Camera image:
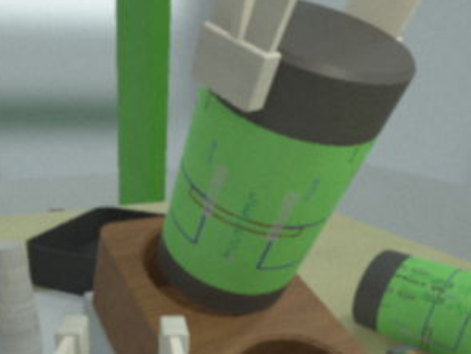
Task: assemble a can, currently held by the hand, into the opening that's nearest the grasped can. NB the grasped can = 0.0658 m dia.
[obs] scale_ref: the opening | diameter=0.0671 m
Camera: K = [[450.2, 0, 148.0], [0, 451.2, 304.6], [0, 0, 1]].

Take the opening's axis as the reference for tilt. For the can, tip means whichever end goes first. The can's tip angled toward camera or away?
away
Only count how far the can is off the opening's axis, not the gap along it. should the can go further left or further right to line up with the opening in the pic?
further left
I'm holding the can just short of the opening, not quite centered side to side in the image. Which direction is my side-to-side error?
Rightward.
